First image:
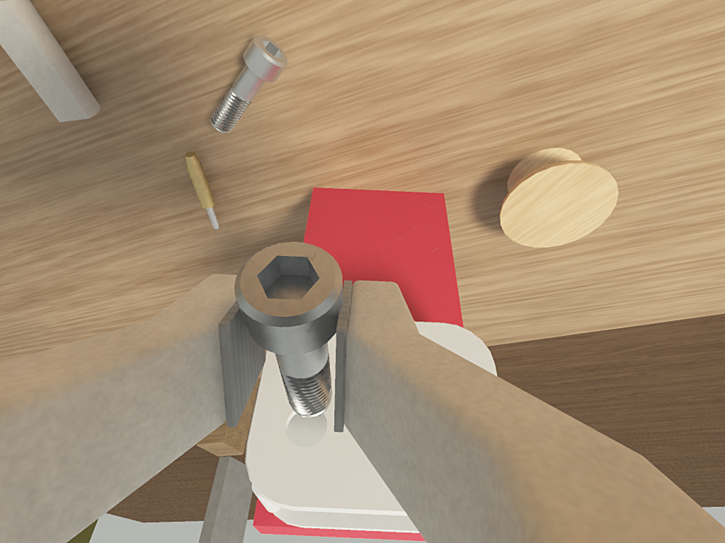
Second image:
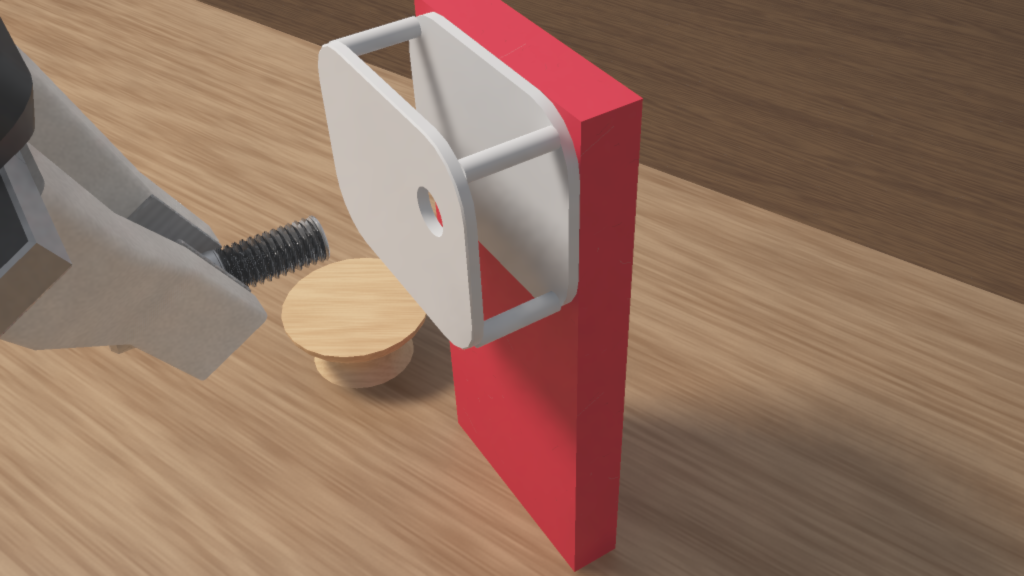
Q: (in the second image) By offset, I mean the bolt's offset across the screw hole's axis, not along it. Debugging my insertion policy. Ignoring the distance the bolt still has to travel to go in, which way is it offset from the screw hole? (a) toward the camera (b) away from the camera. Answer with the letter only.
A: b
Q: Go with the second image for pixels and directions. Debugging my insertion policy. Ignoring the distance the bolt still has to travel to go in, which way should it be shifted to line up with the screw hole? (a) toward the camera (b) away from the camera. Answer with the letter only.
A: a
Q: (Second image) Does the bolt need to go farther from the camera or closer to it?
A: Closer to the camera, by 1.3 mm.
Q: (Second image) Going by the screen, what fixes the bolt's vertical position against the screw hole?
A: Bring it lower
